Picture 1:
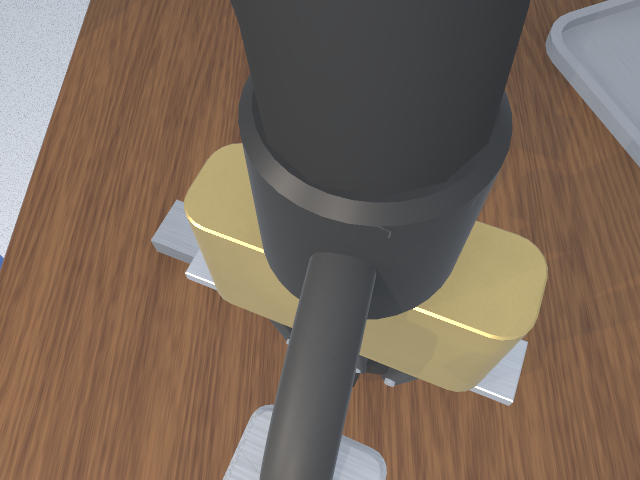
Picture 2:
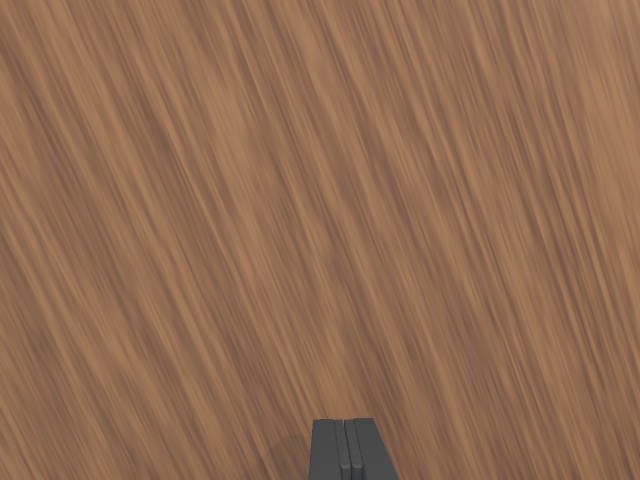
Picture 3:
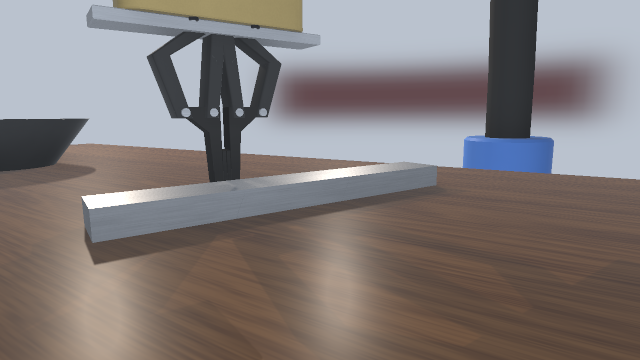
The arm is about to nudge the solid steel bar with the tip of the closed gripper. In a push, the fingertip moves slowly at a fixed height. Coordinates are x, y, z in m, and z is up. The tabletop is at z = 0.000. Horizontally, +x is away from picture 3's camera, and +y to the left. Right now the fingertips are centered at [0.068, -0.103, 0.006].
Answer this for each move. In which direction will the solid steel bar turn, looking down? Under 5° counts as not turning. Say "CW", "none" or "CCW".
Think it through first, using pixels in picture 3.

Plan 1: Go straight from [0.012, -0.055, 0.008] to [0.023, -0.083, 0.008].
Center of mass: [297, 189]
Path: [86, 204] to [160, 198]
Looking along the push, its line passes 0.001 m right of the center of mass.
That leaves almost no lever to turn it.
Answer: none
